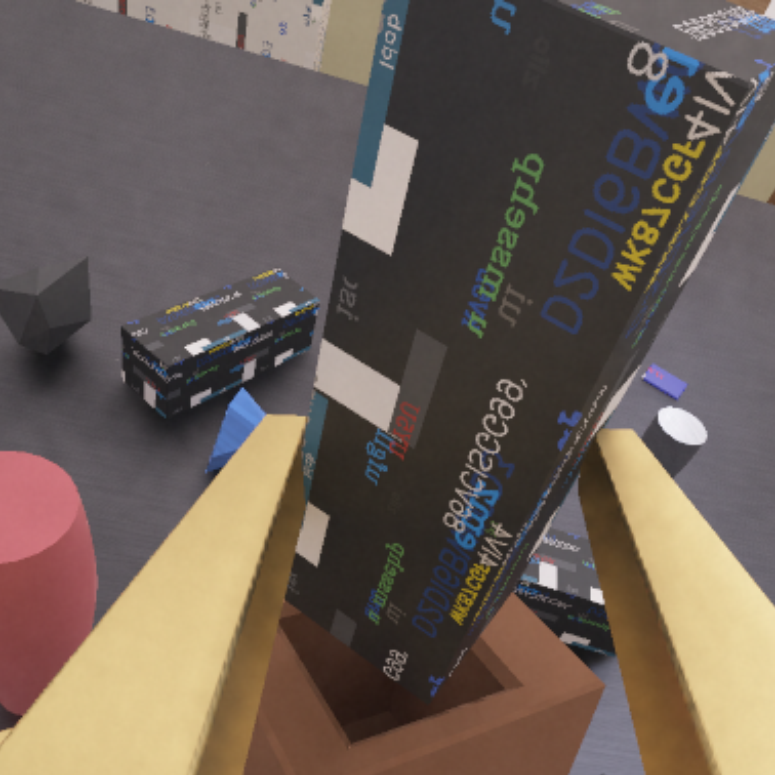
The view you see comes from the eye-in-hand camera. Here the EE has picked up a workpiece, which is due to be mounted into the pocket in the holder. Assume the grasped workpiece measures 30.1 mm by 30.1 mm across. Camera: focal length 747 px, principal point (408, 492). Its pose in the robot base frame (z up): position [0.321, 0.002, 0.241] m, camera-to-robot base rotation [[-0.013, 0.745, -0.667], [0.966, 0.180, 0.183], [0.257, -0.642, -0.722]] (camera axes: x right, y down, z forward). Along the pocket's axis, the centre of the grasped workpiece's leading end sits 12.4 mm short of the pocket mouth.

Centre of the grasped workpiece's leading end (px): (401, 591)
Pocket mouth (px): (390, 645)
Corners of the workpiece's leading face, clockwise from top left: (275, 594), (380, 498), (515, 588), (427, 706)
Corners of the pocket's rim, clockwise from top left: (276, 610), (418, 577), (508, 681), (353, 735)
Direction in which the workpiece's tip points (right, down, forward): [-0.23, 0.68, 0.70]
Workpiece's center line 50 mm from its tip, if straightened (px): (460, 305)
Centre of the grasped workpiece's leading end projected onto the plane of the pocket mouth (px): (390, 645)
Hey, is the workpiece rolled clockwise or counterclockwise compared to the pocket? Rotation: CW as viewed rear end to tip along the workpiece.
Counterclockwise
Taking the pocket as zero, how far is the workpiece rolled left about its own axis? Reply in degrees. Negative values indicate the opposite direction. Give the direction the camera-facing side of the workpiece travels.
-28.6
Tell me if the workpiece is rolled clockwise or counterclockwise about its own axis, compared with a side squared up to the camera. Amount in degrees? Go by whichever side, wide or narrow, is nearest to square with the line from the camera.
Clockwise, 17.1°
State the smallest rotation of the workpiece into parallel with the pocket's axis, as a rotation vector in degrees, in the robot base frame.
[3, -15, 0]
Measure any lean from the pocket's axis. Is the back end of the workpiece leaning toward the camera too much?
Yes
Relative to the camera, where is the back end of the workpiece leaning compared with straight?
Toward the camera
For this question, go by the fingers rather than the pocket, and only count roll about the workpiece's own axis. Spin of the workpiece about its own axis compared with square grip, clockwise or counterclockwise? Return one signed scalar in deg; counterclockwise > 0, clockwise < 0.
-31.2
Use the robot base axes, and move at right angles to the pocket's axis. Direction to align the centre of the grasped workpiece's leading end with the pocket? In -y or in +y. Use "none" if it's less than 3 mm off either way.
none
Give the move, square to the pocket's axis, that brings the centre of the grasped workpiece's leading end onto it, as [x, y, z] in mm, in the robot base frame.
[0.0, 0.0, 0.0]
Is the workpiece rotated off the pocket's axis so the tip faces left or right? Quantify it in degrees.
Left, 5.7°
